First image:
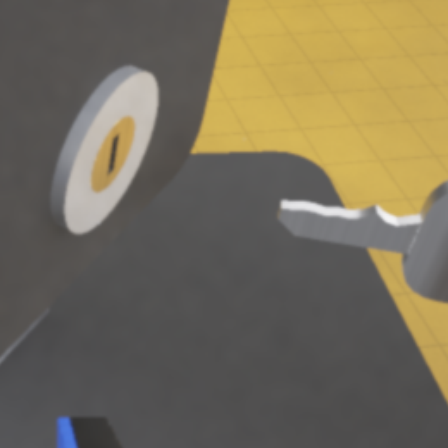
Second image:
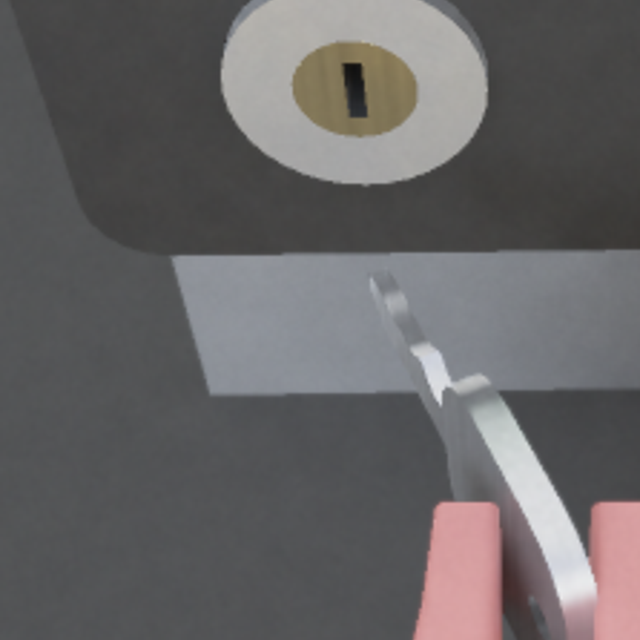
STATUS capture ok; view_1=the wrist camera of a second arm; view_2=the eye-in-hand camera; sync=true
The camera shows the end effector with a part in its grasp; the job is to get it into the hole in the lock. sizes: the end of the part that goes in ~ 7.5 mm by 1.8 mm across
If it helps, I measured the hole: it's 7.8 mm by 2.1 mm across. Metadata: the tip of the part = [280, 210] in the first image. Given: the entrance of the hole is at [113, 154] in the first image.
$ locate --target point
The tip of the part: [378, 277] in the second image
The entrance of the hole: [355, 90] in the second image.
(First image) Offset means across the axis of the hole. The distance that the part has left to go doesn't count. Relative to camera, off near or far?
Far
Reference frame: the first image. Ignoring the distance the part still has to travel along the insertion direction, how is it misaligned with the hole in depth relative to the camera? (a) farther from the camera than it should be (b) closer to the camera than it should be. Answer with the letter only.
a
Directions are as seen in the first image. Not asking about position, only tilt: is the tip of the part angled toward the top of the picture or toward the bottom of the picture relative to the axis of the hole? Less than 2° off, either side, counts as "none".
Down
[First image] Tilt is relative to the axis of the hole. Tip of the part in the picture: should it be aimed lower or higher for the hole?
higher
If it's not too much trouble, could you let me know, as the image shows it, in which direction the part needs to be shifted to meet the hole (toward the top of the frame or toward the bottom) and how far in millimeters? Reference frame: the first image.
Toward the bottom of the frame, 2.7 mm
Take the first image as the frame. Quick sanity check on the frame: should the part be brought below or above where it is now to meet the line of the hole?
Below
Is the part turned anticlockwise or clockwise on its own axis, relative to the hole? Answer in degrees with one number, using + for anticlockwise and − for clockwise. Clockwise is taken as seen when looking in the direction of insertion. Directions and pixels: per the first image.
+1
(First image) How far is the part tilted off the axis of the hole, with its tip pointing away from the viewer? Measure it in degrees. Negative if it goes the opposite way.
-19
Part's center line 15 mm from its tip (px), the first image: [382, 227]
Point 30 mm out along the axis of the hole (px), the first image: [286, 233]
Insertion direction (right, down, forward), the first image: [-0.79, -0.42, 0.44]
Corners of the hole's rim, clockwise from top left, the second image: [342, 62], [361, 62], [368, 117], [349, 117]
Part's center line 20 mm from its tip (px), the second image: [462, 435]
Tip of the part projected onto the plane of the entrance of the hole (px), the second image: [391, 88]
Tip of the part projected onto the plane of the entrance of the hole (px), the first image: [125, 141]
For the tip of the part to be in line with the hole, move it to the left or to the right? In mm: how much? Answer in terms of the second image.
3.8 mm left
